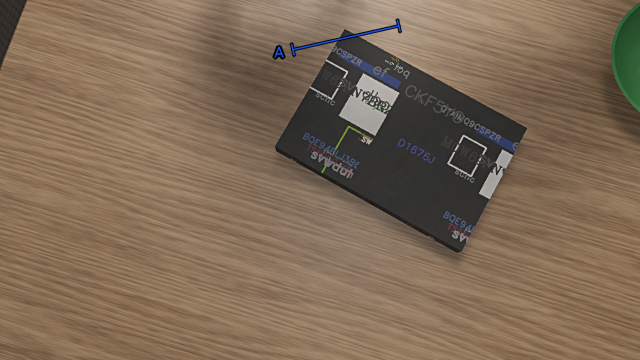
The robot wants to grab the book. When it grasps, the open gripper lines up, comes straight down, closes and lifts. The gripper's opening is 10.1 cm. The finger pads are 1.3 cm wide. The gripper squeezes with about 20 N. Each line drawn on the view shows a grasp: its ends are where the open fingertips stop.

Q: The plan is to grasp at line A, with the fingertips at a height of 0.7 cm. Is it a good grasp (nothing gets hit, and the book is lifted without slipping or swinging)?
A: No.
